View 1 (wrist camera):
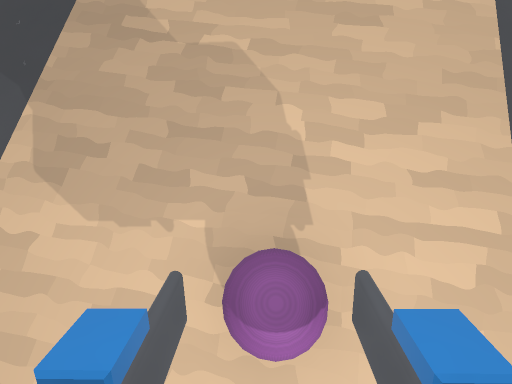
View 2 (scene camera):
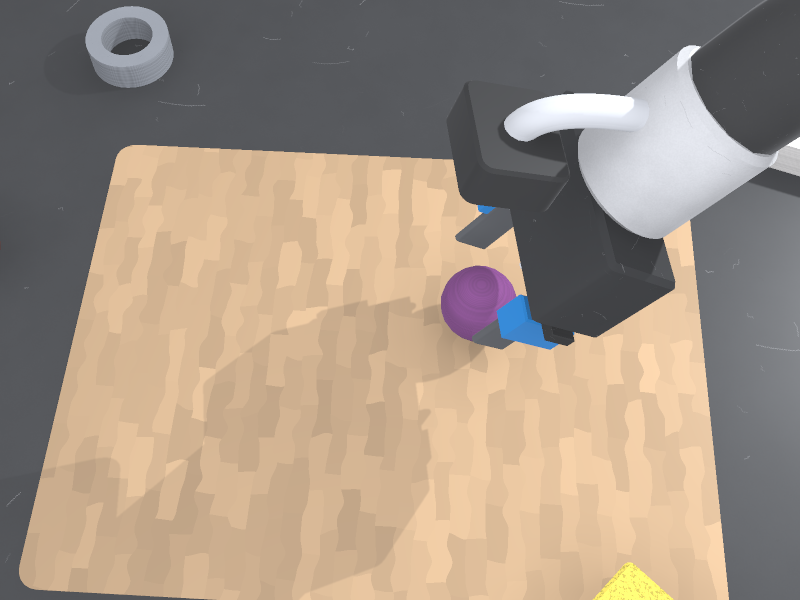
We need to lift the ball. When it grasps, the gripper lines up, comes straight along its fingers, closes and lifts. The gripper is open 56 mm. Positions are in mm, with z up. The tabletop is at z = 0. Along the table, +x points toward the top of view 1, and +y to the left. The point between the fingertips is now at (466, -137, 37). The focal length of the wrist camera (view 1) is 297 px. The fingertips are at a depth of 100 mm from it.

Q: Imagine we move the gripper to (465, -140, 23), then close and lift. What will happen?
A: It's held firmly, and lifts cleanly.

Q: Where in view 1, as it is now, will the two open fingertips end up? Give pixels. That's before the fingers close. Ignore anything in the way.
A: (204, 300) and (353, 300)

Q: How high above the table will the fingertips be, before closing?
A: 23 mm
